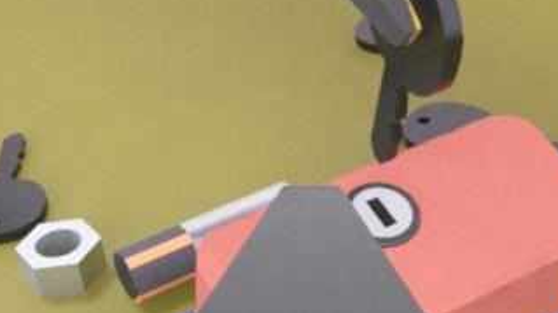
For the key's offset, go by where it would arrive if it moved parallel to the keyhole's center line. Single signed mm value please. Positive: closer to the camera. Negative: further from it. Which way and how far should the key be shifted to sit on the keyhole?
1
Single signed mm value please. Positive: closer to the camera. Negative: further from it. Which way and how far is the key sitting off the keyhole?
-1
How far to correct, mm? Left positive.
-2 mm
